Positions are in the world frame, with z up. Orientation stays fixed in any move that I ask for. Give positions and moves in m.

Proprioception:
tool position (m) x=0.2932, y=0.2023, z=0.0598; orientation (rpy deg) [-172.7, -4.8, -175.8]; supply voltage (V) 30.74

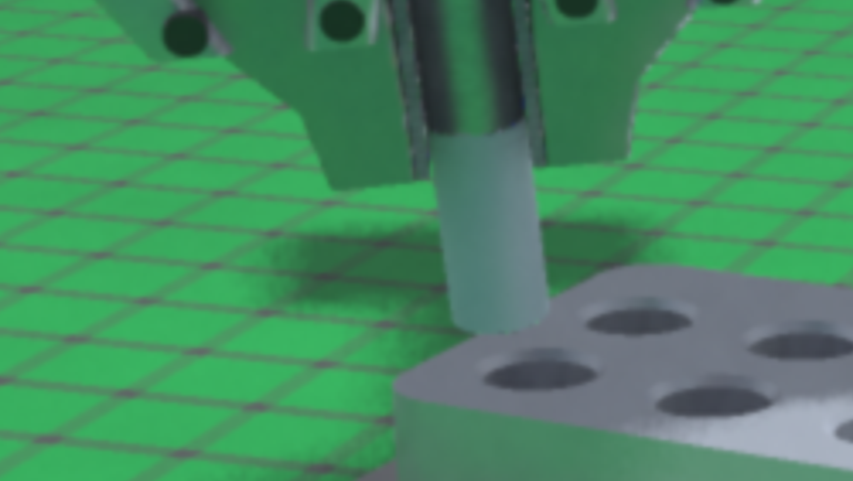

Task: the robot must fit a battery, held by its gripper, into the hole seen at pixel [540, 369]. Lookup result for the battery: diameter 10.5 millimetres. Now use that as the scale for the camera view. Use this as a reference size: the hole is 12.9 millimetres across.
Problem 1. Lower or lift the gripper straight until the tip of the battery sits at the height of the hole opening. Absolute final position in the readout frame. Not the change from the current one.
x=0.2932, y=0.2023, z=0.0509
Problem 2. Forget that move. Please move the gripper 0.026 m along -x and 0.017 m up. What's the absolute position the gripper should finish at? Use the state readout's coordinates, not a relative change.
x=0.2672, y=0.2023, z=0.0768
